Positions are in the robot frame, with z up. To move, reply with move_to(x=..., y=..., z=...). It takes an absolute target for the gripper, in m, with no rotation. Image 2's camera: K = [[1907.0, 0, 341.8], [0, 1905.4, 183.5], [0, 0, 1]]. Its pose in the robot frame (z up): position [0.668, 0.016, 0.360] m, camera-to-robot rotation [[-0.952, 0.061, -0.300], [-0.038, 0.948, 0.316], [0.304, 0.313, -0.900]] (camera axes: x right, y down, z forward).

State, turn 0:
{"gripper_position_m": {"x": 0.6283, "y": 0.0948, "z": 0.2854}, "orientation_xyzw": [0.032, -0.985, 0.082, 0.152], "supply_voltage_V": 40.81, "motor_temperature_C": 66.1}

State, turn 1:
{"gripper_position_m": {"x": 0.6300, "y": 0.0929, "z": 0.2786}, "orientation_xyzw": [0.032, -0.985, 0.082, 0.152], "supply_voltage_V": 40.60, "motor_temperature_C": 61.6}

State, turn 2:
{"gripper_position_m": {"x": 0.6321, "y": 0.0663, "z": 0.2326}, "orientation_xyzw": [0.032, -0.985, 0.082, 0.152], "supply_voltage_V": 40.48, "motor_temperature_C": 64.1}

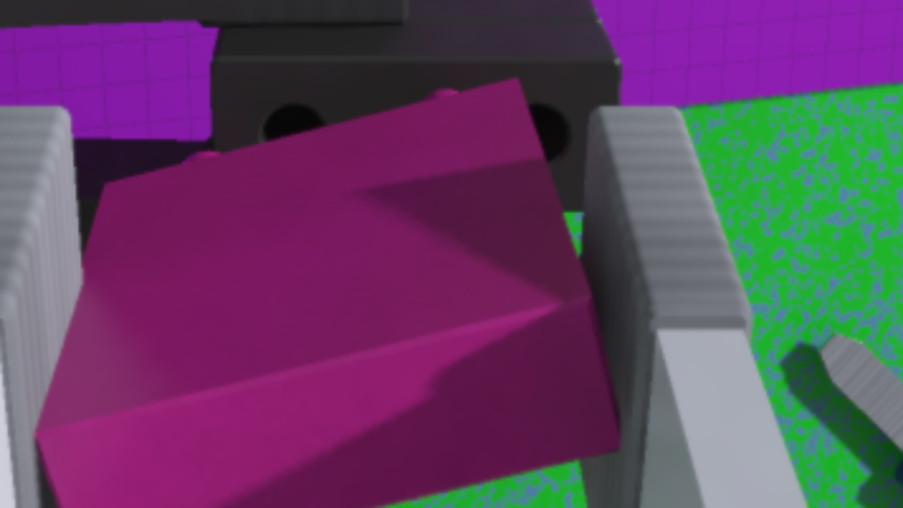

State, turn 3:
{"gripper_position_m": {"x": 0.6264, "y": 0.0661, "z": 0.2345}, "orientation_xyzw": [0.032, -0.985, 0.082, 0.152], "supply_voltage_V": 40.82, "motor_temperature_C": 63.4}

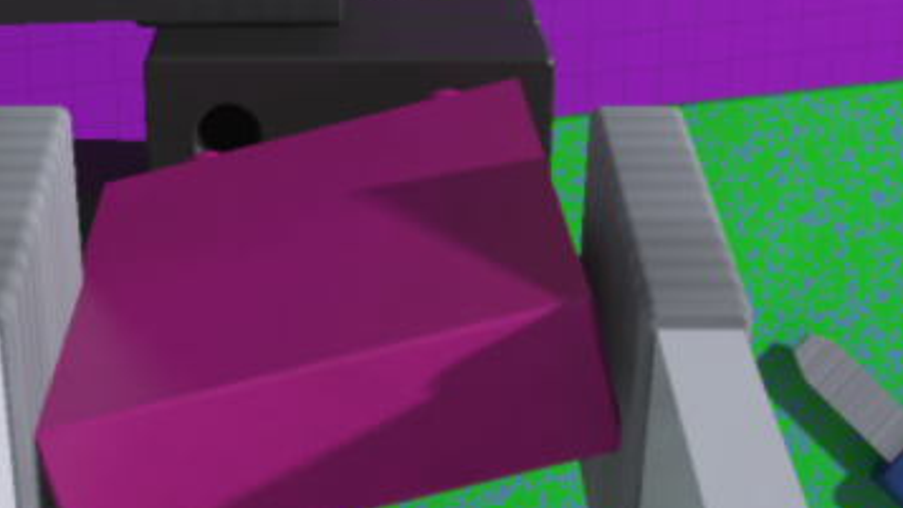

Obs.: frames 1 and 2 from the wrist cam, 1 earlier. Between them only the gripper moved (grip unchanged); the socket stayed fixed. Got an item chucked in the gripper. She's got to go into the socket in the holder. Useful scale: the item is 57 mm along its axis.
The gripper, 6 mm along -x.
move_to(x=0.6204, y=0.0661, z=0.2345)
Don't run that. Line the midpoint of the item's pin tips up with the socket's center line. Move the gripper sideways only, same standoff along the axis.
move_to(x=0.6244, y=0.0657, z=0.2351)
